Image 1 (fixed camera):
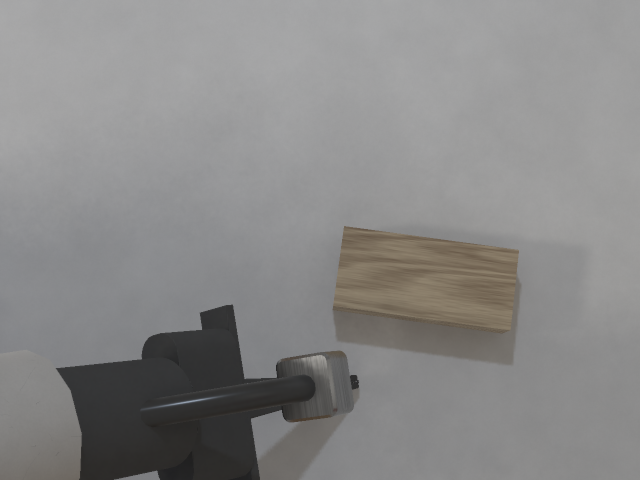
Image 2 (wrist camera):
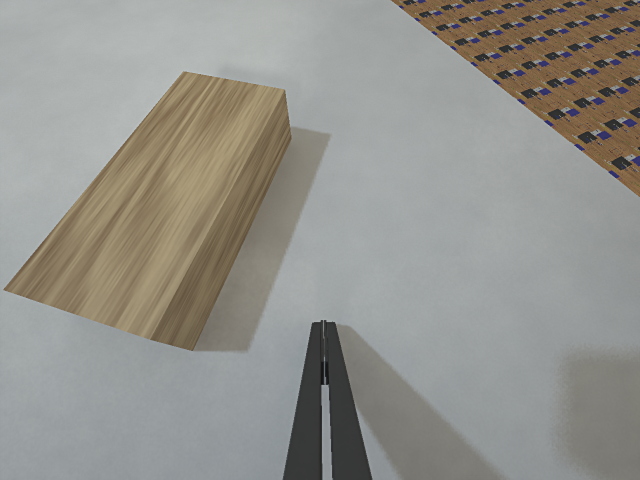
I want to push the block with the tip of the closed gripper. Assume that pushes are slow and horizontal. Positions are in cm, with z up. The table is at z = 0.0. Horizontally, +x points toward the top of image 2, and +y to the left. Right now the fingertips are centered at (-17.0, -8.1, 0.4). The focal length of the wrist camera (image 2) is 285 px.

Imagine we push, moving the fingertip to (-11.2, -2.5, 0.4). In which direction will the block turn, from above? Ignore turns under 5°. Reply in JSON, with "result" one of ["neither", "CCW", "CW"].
{"result": "neither"}

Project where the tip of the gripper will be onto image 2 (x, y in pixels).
(200, 200)

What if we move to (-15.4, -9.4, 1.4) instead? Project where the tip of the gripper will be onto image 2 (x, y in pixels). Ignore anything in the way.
(360, 280)
